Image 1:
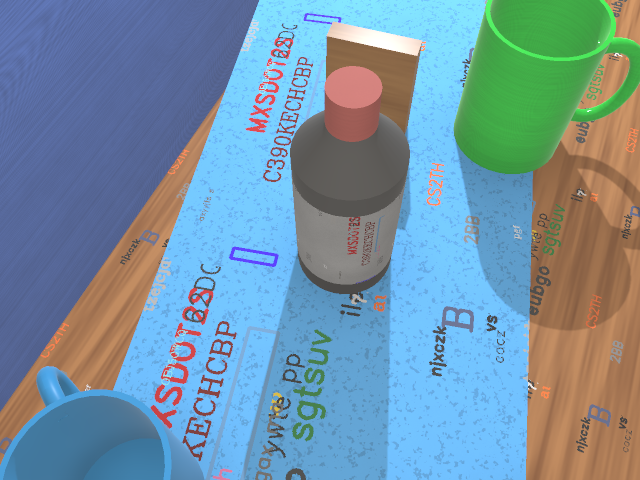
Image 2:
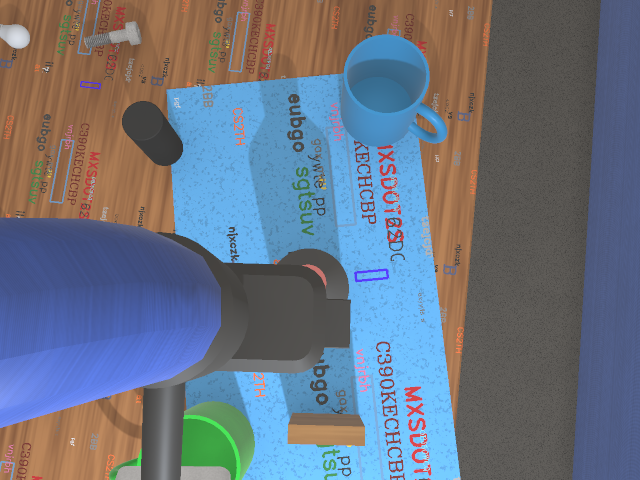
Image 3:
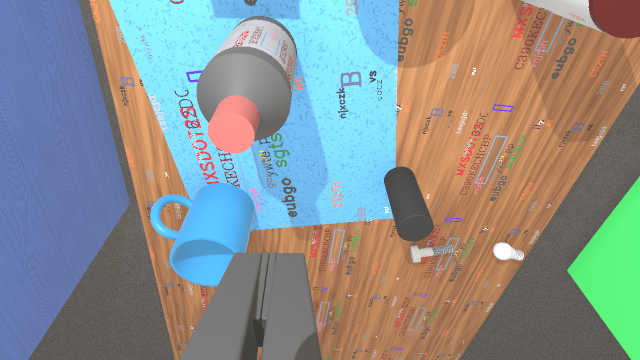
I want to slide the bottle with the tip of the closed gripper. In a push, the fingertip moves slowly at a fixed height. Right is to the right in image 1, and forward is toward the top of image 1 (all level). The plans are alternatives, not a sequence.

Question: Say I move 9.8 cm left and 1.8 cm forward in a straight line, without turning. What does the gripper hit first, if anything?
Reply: Nothing

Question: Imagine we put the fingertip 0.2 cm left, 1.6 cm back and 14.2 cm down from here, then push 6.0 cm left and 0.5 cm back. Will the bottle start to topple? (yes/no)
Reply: yes
